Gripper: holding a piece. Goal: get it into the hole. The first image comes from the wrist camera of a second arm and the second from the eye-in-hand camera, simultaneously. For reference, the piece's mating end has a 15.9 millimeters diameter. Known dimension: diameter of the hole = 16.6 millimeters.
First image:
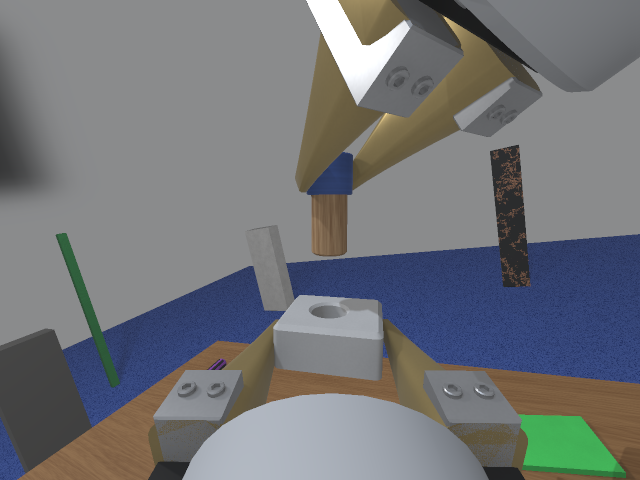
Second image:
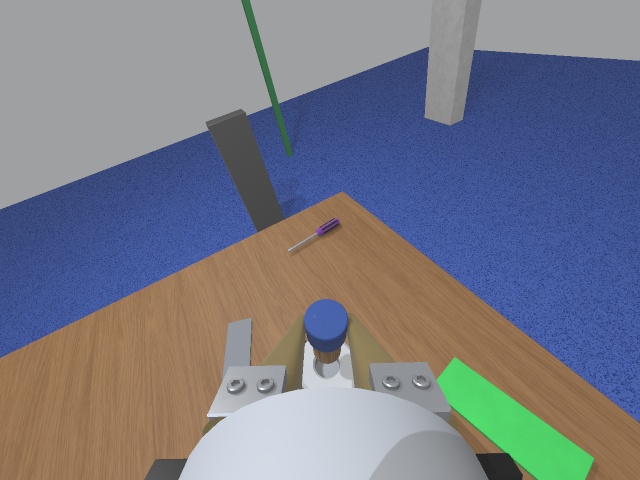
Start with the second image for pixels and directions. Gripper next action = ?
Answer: It's lined up and straight, so push it straight in.
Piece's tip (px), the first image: (329, 253)
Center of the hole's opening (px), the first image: (329, 309)
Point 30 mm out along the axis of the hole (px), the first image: (329, 246)
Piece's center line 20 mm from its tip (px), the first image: (329, 208)
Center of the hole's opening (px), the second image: (327, 364)
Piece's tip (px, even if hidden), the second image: (327, 349)
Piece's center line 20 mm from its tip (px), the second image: (326, 336)
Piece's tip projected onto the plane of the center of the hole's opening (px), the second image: (327, 364)
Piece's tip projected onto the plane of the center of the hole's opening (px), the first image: (329, 309)
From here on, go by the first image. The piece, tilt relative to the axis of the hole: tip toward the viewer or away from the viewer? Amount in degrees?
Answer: 0°
